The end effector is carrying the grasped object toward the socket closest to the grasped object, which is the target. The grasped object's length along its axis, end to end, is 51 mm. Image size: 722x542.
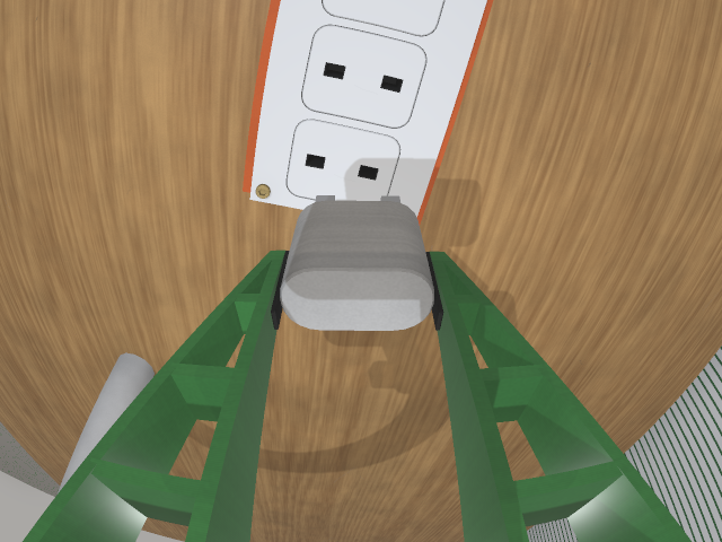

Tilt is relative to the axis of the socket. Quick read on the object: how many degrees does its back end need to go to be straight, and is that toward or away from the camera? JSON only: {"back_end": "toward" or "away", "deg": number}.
{"back_end": "toward", "deg": 2}
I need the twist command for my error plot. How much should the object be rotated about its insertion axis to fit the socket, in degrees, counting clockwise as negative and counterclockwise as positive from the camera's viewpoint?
-12°
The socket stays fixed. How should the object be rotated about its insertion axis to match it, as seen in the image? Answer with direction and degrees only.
clockwise 12 degrees
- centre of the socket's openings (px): x=341, y=166
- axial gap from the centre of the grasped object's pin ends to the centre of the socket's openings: 28 mm
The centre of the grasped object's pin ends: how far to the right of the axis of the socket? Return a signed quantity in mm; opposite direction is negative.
7
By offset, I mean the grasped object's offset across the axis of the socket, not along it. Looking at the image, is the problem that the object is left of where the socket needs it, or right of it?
It's right of it.
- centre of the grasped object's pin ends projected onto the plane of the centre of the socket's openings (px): x=358, y=170
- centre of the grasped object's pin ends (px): x=357, y=199
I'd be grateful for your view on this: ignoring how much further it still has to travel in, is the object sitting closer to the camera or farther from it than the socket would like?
farther
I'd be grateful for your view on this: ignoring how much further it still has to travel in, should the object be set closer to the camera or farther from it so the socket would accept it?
closer
